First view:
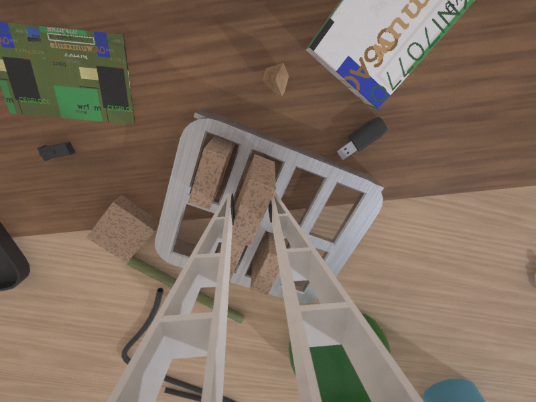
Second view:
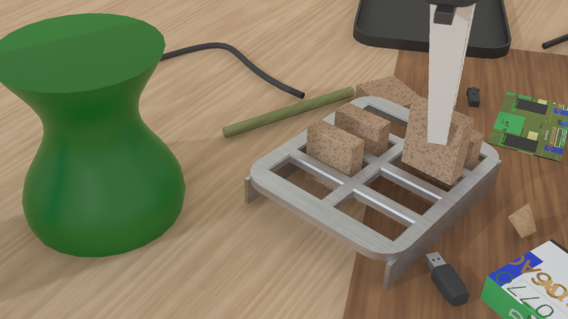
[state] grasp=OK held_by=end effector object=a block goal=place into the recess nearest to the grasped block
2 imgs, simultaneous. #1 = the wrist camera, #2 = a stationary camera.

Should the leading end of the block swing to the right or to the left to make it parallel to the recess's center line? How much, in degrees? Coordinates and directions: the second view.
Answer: 0°
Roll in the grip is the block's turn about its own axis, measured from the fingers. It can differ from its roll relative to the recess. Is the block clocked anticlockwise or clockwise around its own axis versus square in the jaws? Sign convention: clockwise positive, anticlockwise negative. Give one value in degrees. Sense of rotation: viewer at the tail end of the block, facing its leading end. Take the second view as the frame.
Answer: 23
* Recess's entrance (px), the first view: (255, 186)
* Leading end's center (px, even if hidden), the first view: (254, 182)
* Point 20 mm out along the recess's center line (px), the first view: (254, 199)
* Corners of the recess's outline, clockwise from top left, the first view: (252, 150), (283, 162), (258, 217), (230, 208)
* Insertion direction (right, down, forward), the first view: [0.01, -0.44, 0.90]
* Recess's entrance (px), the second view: (426, 169)
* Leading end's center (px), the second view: (430, 168)
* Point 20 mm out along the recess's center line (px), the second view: (430, 144)
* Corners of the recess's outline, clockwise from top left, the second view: (389, 162), (406, 148), (463, 176), (447, 191)
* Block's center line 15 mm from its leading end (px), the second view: (434, 150)
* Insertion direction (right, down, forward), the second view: [-0.02, 0.80, 0.60]
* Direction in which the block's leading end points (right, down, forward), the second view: [-0.02, 0.80, 0.60]
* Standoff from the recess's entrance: 1 mm
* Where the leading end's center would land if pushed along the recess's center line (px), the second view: (430, 169)
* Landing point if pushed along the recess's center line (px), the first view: (254, 182)
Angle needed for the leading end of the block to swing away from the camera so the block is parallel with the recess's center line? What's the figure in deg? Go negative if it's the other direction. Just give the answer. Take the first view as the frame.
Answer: 0
